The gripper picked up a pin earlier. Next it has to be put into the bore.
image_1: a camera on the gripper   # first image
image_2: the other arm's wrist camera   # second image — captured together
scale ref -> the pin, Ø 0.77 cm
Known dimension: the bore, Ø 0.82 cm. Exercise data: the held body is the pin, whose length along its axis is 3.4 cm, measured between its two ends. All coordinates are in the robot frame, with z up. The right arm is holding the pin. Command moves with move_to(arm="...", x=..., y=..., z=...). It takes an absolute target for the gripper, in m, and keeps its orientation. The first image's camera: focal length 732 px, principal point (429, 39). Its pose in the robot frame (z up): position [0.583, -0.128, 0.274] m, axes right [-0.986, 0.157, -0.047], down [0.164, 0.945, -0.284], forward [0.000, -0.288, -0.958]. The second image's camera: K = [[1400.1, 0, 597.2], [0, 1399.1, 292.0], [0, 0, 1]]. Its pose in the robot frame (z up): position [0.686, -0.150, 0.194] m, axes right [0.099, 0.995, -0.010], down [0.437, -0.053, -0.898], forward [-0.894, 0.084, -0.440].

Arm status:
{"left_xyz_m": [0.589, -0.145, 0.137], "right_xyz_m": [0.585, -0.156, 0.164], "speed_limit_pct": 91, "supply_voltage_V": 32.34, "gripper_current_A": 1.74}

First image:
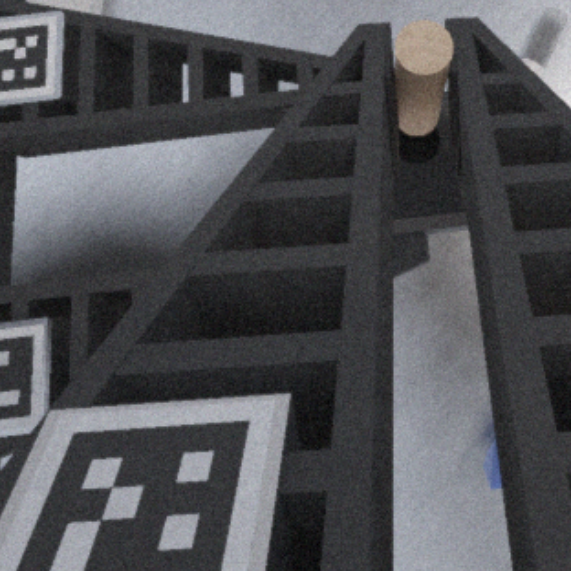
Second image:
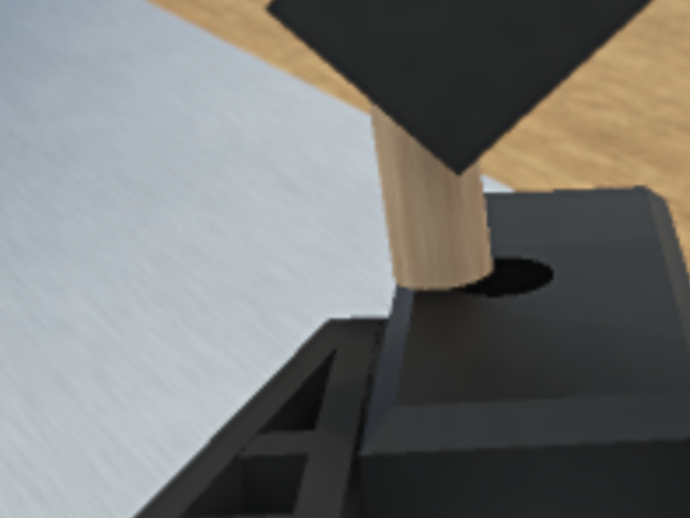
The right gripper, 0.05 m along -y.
move_to(arm="right", x=0.585, y=-0.206, z=0.164)
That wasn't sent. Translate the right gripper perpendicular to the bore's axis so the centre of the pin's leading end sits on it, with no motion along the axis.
move_to(arm="right", x=0.586, y=-0.152, z=0.164)
